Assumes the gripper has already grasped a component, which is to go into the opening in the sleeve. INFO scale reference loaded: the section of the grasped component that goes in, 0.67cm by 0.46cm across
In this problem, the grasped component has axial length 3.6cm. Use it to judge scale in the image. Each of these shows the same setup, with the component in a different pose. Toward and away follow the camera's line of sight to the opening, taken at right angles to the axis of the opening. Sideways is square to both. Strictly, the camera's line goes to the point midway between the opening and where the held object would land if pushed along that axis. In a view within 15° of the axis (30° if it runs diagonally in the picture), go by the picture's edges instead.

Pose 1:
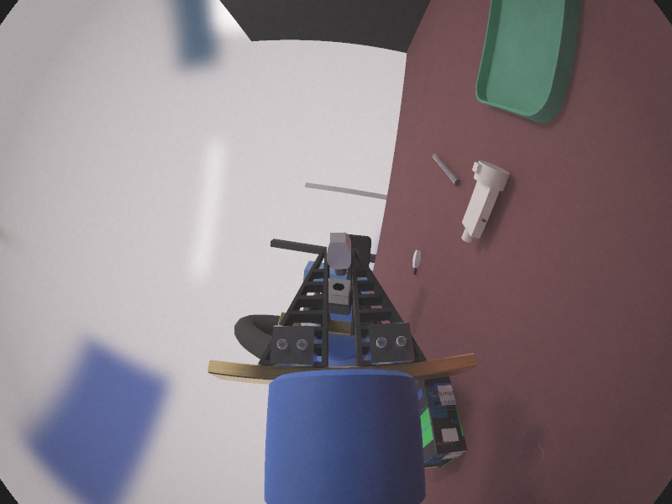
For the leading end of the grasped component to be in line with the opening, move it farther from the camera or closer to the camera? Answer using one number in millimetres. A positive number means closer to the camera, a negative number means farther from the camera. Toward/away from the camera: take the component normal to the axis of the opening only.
-3.5
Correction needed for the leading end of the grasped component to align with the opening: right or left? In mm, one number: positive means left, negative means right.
1.6
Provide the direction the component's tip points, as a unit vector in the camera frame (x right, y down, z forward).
[0.05, 0.50, 0.87]
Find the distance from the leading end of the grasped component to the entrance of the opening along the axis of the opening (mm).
20.4

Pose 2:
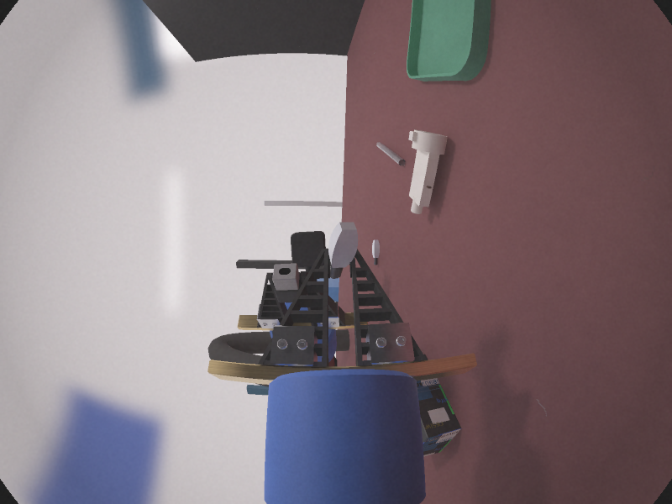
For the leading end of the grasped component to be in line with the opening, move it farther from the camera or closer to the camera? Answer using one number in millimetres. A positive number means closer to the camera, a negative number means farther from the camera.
-16.0
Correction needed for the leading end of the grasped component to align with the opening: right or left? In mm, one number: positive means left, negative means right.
27.8
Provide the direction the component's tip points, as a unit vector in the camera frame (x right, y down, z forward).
[-0.17, 0.68, 0.72]
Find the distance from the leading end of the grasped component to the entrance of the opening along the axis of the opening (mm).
7.7

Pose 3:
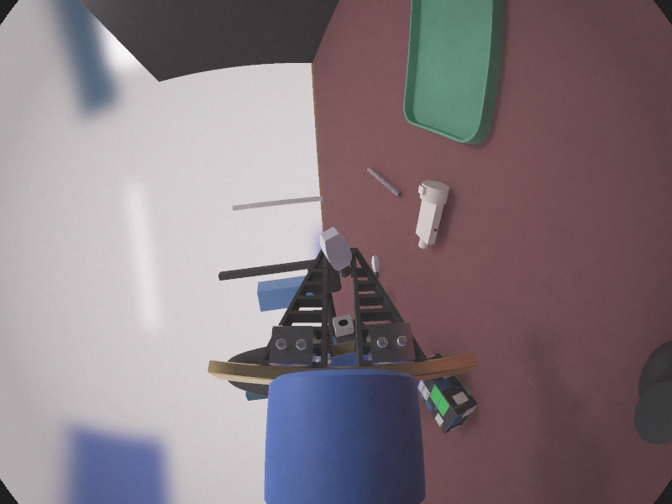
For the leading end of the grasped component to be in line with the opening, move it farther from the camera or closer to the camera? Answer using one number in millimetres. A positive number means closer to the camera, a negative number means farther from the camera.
0.6
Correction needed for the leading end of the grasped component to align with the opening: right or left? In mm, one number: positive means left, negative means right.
1.9
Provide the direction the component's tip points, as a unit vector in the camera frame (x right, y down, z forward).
[0.24, 0.55, 0.80]
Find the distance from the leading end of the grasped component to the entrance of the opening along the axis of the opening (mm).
65.3

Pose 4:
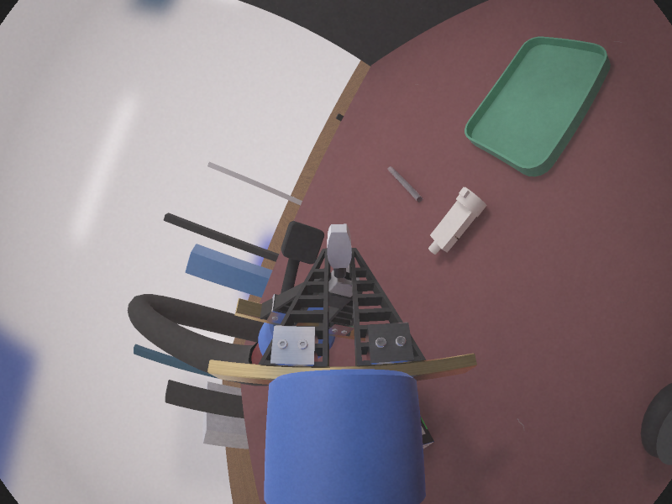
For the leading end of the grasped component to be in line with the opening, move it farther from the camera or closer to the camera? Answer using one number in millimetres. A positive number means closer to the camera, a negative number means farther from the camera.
-5.4
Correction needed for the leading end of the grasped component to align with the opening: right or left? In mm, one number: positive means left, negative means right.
-4.0
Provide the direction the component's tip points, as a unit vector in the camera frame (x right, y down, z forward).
[0.03, 0.64, 0.77]
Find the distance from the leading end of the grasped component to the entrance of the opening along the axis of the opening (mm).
1.5

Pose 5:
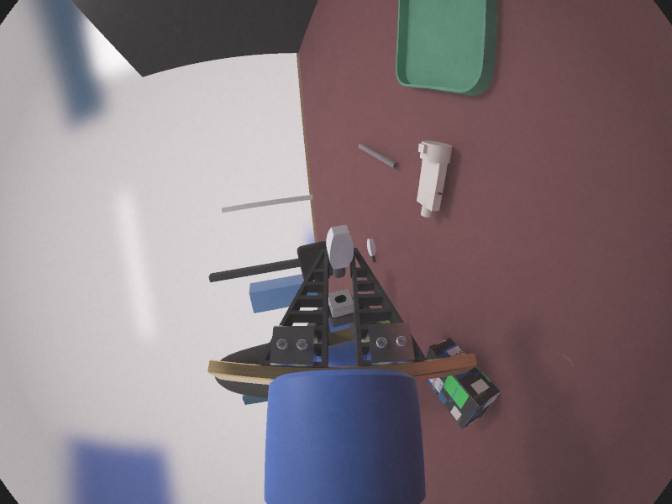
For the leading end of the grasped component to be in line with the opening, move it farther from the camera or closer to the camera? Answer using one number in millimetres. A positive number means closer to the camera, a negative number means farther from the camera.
1.8
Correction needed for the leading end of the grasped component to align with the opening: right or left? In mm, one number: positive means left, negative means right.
-0.4
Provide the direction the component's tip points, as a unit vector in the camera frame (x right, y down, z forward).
[0.00, 0.62, 0.79]
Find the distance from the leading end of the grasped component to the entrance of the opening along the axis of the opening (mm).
24.1

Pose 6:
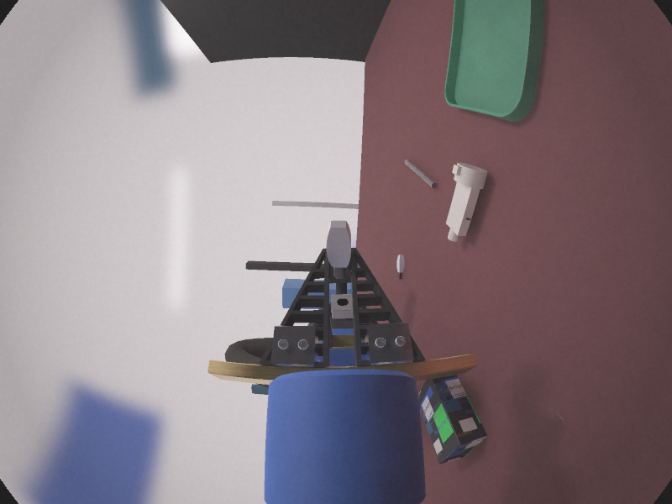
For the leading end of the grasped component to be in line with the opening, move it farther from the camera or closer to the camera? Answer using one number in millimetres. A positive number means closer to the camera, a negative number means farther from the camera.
-0.9
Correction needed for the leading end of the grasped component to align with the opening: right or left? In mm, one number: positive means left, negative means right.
-1.2
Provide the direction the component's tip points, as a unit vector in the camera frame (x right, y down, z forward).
[0.03, 0.71, 0.71]
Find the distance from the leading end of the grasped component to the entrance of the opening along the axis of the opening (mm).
28.7

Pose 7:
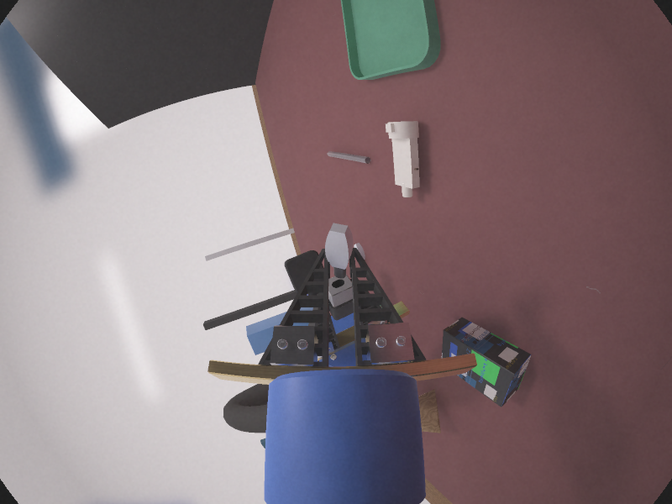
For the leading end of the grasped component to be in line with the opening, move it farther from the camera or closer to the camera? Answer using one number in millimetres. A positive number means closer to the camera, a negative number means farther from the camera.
0.6
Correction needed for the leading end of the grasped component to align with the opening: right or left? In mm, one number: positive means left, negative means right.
1.9
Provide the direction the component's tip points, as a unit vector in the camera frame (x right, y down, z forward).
[0.03, 0.64, 0.77]
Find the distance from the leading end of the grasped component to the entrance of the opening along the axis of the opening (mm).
6.1
